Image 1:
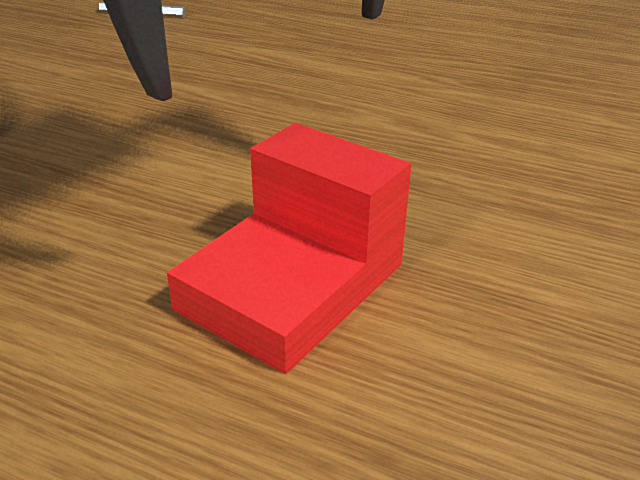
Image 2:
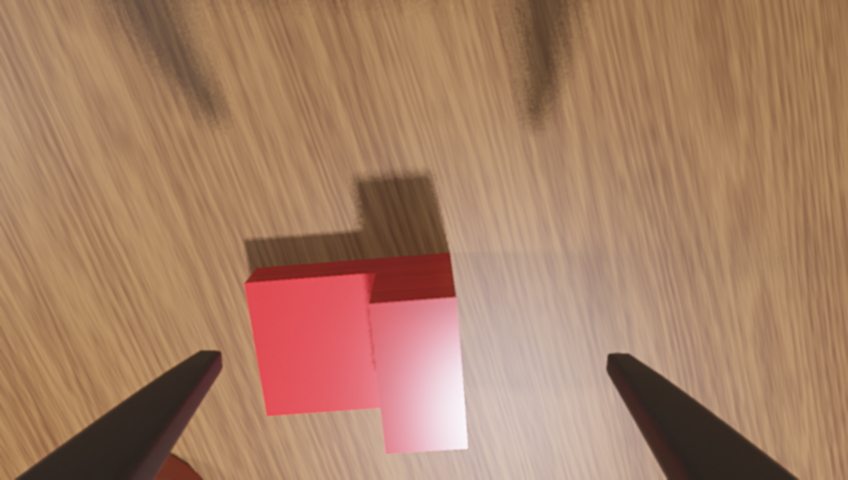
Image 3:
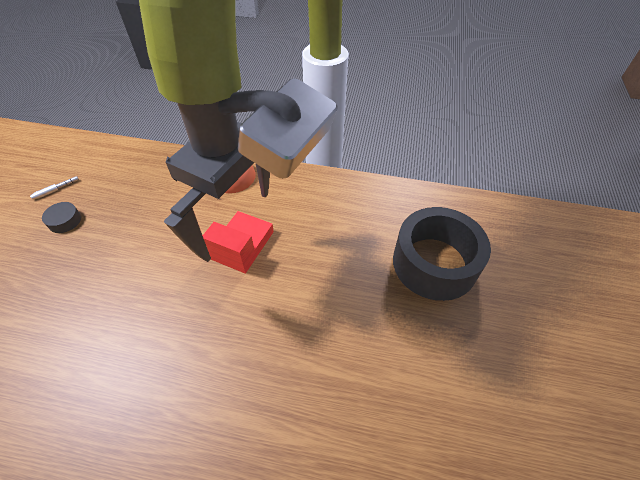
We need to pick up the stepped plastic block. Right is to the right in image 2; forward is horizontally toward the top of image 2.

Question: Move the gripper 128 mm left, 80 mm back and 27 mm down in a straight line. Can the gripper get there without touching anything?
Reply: Yes
